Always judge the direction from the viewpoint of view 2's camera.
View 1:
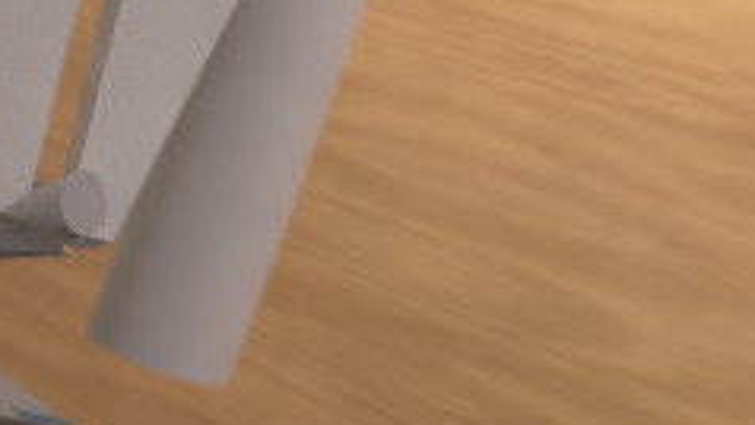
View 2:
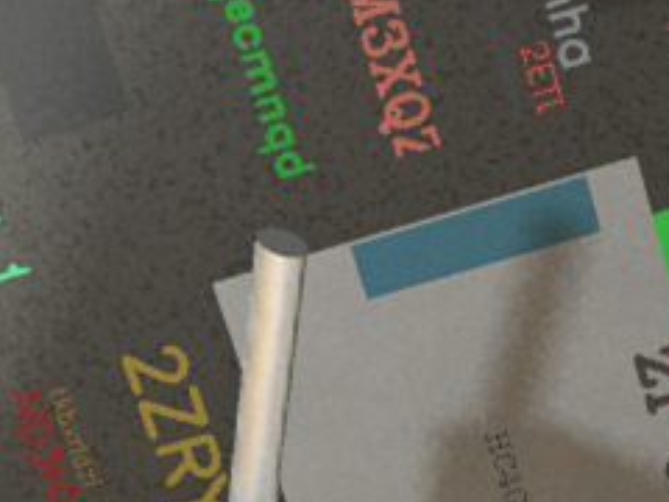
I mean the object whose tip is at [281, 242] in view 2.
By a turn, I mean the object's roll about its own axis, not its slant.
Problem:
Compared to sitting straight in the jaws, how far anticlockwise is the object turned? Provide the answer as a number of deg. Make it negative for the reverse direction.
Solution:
17
